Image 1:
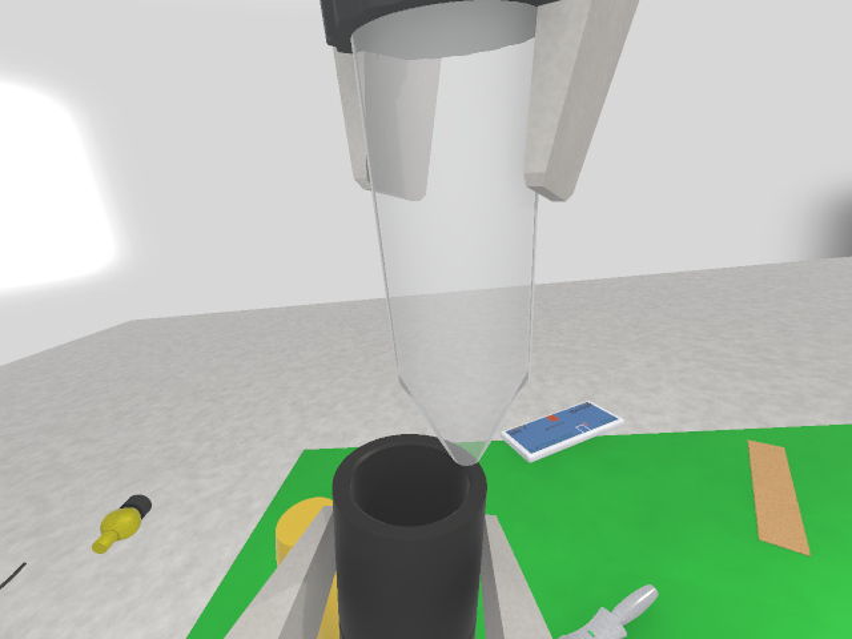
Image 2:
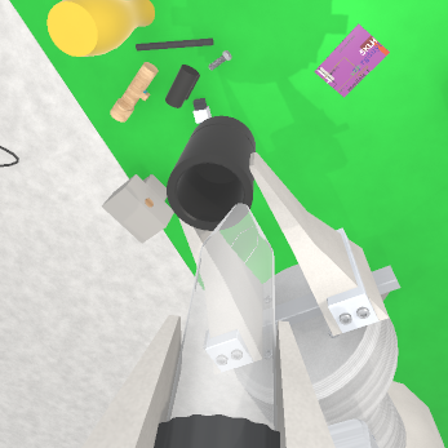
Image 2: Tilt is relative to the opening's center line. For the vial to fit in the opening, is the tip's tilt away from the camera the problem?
No
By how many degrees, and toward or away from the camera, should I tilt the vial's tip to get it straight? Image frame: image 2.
11 degrees, away from the camera.
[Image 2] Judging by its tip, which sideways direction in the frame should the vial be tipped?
Right
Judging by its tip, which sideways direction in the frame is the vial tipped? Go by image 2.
Left
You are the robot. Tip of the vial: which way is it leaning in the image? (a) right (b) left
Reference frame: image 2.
b
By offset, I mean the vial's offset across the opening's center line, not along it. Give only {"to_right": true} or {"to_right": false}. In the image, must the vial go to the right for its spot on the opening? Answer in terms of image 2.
{"to_right": false}
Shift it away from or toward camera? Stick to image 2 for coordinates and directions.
Away
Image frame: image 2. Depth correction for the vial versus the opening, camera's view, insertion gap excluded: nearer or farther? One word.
farther
